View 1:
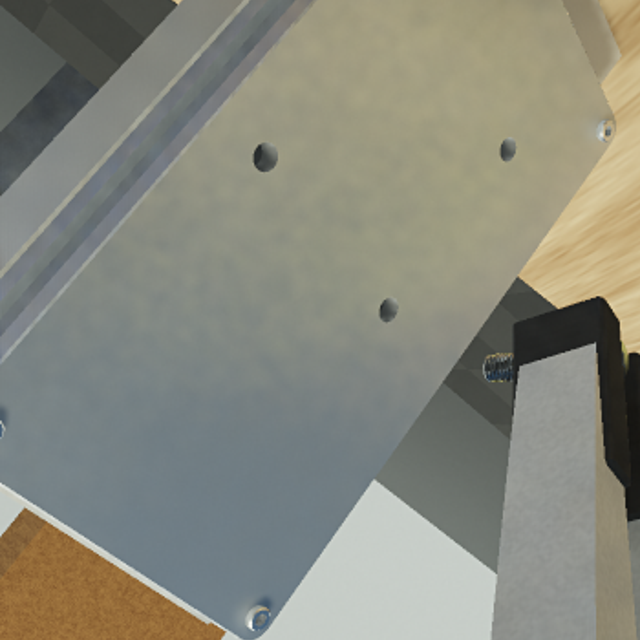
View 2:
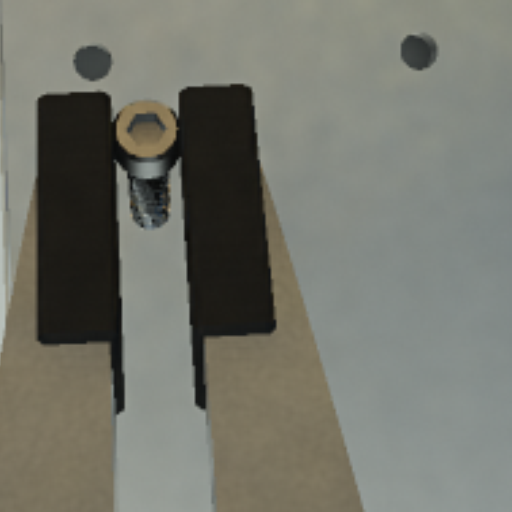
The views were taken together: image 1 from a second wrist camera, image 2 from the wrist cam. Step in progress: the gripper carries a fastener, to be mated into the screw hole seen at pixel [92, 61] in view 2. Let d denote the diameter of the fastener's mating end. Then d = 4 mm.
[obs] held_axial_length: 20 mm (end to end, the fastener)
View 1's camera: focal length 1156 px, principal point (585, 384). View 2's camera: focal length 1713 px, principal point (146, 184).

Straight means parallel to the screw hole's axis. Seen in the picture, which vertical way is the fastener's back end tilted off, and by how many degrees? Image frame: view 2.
Up, 21°
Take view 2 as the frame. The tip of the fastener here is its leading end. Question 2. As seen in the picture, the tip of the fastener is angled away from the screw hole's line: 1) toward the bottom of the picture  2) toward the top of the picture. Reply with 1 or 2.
1
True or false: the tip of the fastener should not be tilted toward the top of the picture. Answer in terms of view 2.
False
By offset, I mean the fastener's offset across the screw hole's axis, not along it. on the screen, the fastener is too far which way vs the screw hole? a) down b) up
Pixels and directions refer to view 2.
a
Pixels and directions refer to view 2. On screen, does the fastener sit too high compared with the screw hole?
No
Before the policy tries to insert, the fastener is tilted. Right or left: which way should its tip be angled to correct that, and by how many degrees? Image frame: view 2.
Left, 4 degrees
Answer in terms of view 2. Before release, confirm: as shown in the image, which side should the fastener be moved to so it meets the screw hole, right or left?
Left
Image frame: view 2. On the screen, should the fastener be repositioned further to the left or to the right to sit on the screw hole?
It should be repositioned further to the left.
